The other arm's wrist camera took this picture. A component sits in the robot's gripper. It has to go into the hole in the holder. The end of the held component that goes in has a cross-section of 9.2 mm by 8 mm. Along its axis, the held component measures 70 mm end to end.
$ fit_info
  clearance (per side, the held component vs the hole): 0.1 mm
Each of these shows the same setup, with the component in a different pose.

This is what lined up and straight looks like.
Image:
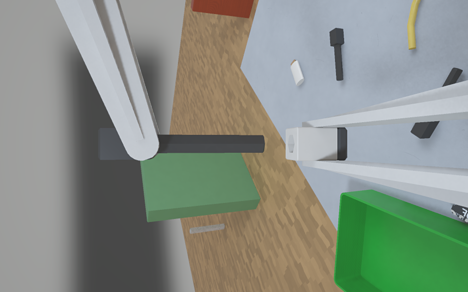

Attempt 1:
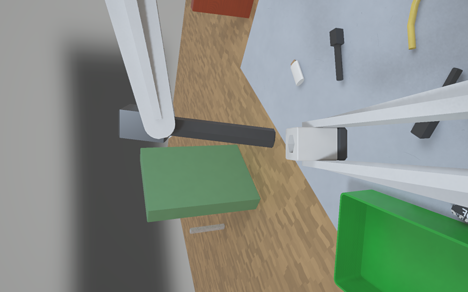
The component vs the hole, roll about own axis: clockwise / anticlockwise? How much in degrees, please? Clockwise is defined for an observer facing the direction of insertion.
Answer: Clockwise, 19°
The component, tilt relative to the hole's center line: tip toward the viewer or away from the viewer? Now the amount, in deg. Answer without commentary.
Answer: Toward, 8°
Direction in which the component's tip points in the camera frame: [0.99, 0.12, 0.00]
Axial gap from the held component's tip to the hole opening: 8.0 mm

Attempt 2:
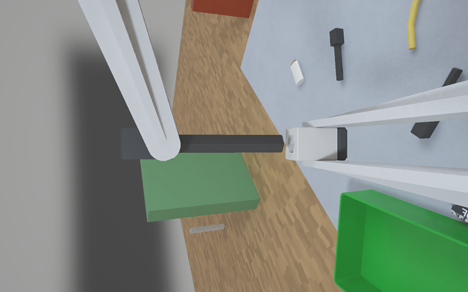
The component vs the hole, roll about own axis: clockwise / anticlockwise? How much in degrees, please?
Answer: 0°
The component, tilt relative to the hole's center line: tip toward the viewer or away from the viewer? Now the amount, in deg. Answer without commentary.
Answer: 0°
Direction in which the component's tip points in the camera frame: [0.99, 0.00, 0.14]
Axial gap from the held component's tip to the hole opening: 4.6 mm

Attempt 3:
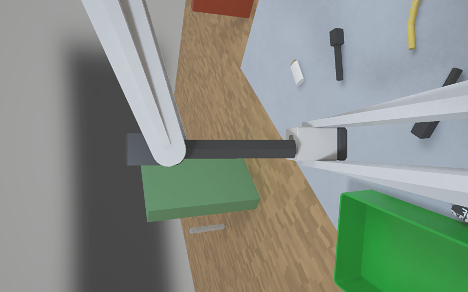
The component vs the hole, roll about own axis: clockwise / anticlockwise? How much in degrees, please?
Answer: 0°
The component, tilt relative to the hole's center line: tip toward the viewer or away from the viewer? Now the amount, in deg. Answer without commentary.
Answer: Toward, 5°
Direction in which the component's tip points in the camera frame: [1.00, 0.00, 0.05]
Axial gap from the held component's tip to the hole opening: 1.9 mm

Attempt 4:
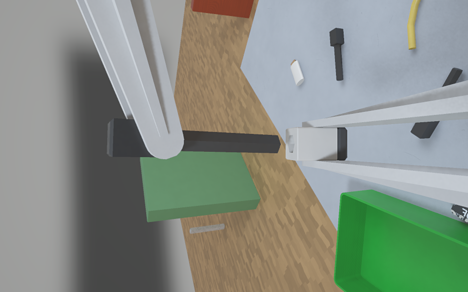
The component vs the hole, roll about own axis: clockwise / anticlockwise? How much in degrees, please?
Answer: Anticlockwise, 2°
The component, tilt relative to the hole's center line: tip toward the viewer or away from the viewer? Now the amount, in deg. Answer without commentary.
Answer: Away, 18°
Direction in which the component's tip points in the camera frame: [0.90, 0.03, 0.43]
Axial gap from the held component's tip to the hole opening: 8.1 mm

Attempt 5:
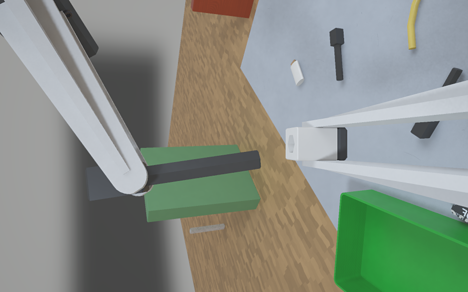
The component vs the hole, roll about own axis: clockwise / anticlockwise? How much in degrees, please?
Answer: Anticlockwise, 7°
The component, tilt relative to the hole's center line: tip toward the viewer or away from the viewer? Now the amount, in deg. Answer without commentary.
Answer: Toward, 2°
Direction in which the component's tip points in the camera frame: [0.98, -0.14, 0.11]
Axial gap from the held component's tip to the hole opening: 16.9 mm

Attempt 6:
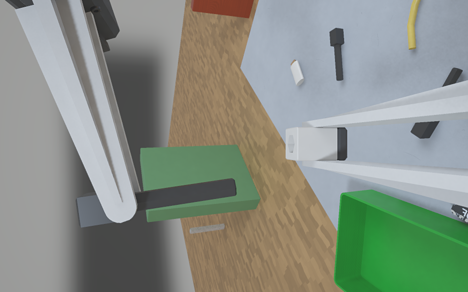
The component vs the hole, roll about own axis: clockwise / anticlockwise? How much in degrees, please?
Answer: 0°
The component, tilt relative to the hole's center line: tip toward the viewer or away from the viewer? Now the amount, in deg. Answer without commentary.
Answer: Toward, 1°
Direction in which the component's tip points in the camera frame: [0.98, -0.13, 0.13]
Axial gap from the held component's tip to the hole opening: 24.9 mm

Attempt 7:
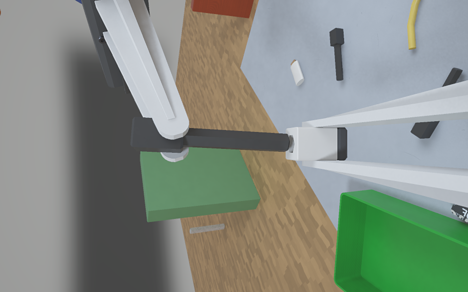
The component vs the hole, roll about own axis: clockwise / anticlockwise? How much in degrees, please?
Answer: Anticlockwise, 9°
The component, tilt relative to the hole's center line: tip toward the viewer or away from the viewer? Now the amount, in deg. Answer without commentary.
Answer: 0°
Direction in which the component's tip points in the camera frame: [0.99, 0.05, 0.15]
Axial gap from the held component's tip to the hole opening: 1.0 mm
